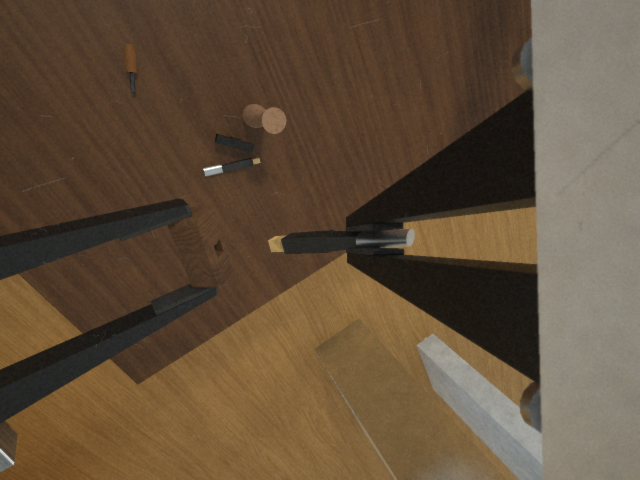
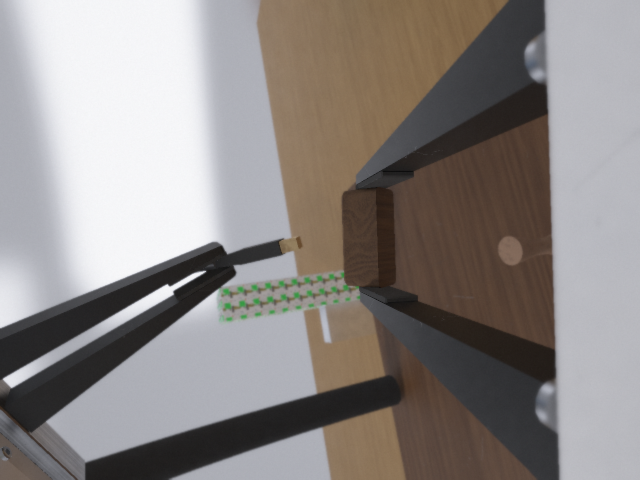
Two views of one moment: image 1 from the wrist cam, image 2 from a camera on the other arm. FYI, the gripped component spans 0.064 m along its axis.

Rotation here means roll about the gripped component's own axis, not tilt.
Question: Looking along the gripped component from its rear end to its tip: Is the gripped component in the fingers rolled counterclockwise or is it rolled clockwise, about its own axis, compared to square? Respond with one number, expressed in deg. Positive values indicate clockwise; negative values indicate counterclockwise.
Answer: -19.6
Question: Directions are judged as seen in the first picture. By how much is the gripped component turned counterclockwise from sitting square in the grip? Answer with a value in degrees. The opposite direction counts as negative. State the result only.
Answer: 19.6
